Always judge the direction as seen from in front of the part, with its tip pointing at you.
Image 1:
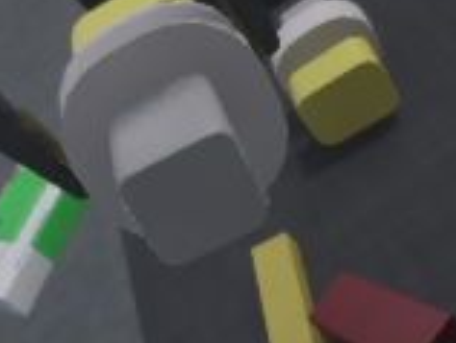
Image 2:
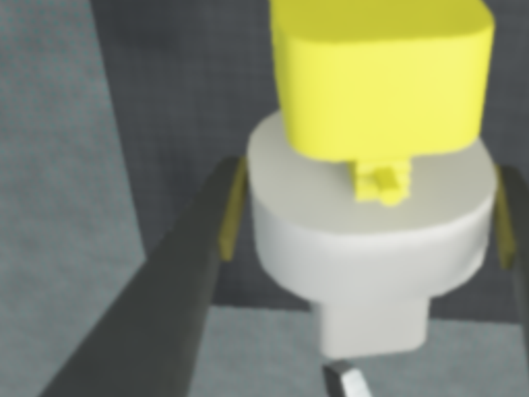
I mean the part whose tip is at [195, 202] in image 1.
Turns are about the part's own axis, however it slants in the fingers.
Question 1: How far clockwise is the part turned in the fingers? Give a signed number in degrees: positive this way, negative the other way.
11
